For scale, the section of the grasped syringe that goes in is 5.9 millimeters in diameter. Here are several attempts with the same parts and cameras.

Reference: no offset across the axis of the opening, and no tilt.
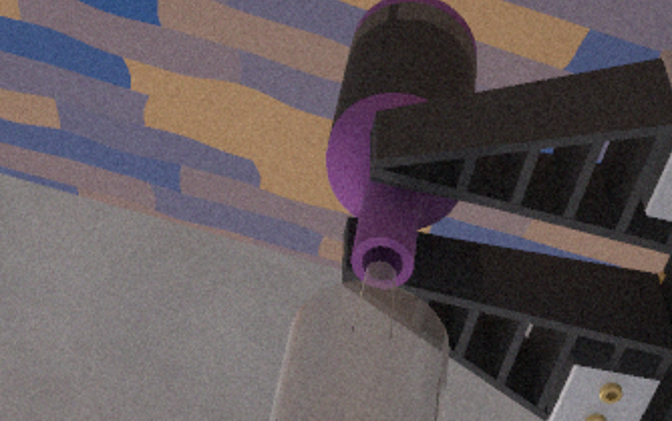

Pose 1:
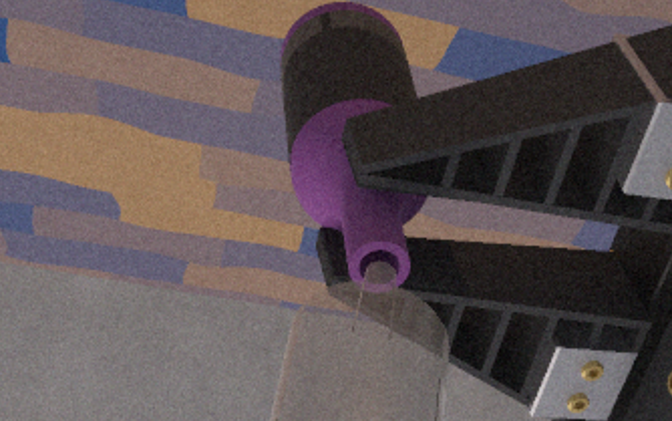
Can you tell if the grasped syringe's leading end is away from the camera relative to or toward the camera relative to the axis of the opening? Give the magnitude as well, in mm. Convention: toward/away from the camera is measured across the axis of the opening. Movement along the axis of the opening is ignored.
Toward, 1 mm
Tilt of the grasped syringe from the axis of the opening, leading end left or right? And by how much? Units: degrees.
Right, 11.0 degrees

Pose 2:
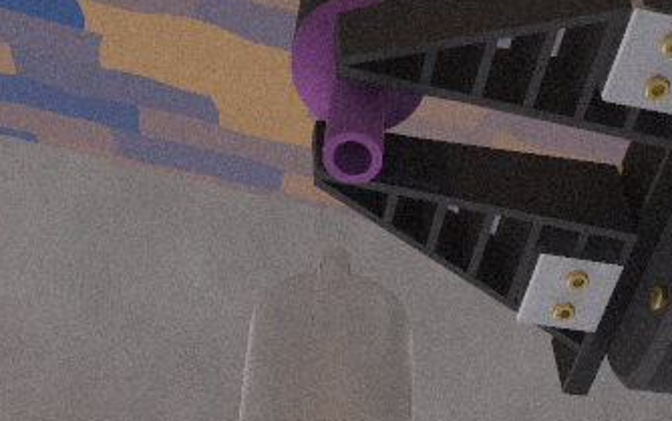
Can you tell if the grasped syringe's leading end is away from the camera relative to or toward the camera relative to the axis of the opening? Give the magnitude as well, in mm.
Away, 4 mm
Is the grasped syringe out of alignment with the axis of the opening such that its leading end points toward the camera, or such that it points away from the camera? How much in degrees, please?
Away, 0.4 degrees
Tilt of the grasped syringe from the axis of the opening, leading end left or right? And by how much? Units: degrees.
Left, 1.7 degrees

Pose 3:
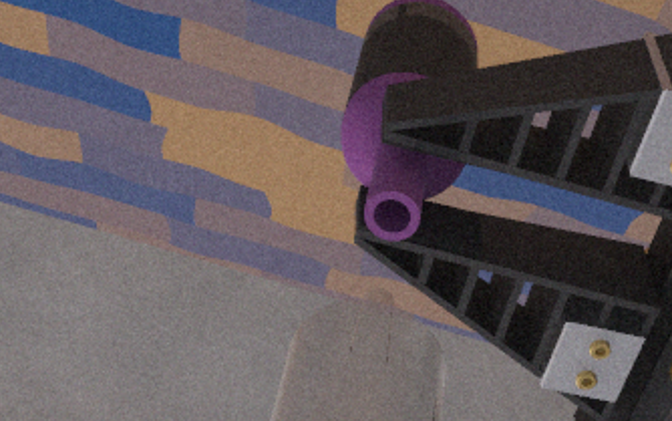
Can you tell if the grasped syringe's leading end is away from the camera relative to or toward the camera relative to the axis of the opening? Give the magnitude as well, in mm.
0 mm
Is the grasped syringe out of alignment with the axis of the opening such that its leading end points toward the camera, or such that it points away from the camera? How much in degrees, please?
0.0 degrees
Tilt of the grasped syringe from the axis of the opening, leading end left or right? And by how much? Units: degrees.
Left, 0.1 degrees

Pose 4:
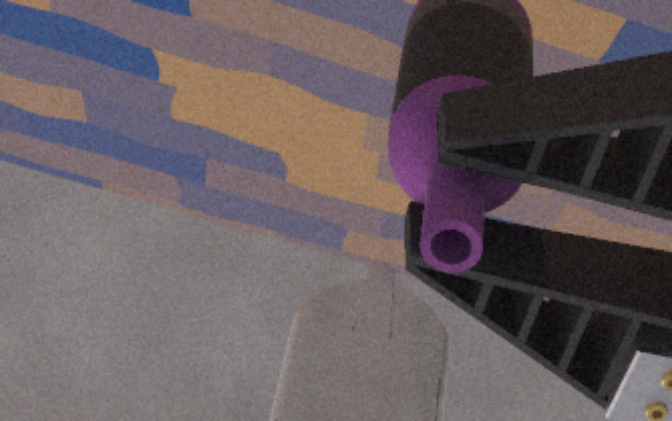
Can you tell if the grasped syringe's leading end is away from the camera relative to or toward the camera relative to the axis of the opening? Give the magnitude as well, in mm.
Away, 5 mm
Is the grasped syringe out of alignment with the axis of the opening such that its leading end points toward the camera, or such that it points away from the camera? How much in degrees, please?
0.0 degrees
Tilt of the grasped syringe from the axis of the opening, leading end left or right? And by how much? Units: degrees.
0.0 degrees

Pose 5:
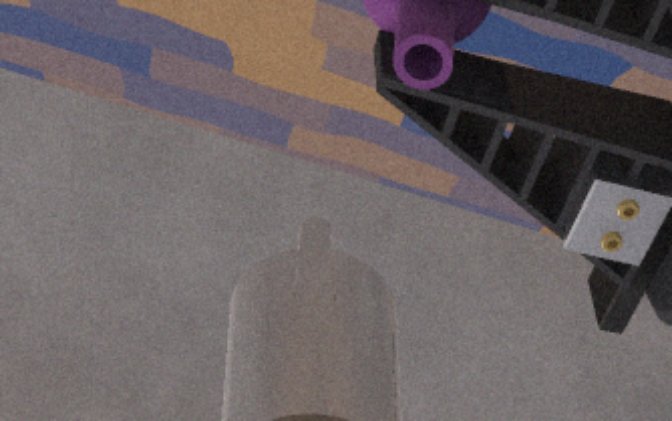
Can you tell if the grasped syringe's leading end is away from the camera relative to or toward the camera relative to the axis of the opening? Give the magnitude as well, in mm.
Away, 12 mm
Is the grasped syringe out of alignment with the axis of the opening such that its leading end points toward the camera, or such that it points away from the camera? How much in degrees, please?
Toward, 3.3 degrees
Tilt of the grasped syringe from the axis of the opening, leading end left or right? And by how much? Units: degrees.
Left, 4.4 degrees

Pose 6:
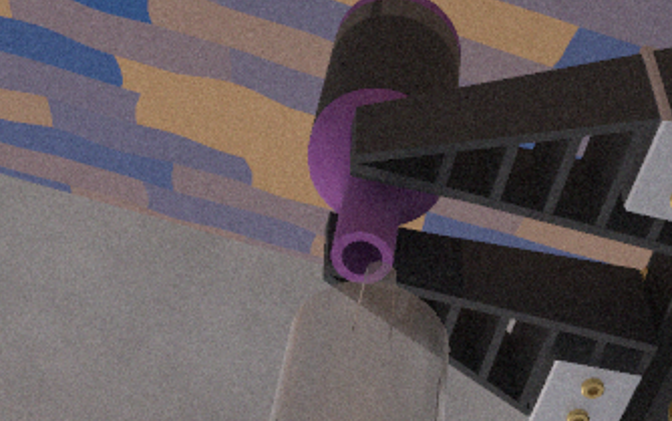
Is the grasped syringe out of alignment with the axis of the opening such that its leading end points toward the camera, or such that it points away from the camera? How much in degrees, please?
0.0 degrees
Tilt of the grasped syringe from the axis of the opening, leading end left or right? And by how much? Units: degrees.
0.0 degrees

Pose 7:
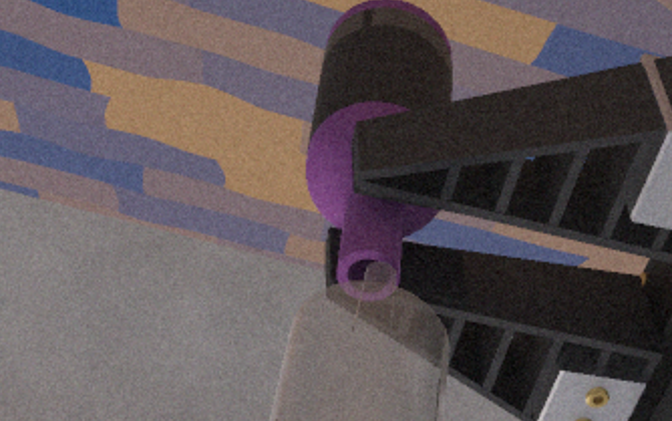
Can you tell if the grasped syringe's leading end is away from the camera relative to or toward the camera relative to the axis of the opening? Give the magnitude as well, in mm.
Toward, 1 mm
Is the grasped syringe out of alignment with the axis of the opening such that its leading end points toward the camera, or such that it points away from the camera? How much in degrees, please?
Away, 0.3 degrees
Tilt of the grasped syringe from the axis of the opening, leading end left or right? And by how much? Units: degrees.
Right, 2.4 degrees
